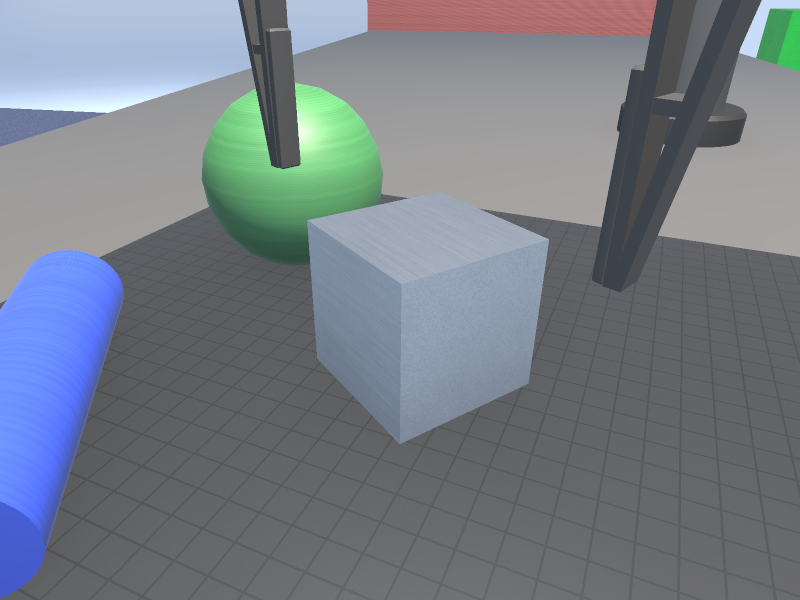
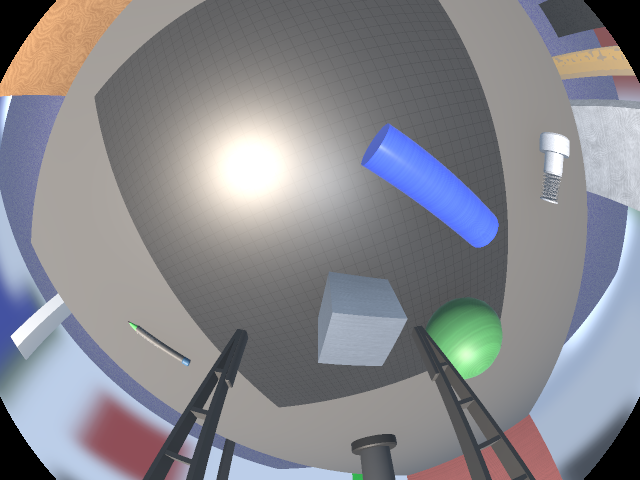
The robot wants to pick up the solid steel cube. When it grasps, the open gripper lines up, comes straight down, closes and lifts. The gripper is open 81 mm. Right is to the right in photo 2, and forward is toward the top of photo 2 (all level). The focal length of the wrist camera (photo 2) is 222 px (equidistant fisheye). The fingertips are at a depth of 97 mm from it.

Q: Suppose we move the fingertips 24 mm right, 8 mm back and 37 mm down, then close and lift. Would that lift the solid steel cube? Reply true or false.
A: true

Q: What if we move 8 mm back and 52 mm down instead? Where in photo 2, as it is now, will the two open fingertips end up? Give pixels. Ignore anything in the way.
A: [268, 288] and [384, 287]

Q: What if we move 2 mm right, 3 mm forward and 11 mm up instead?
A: [244, 346] and [425, 341]
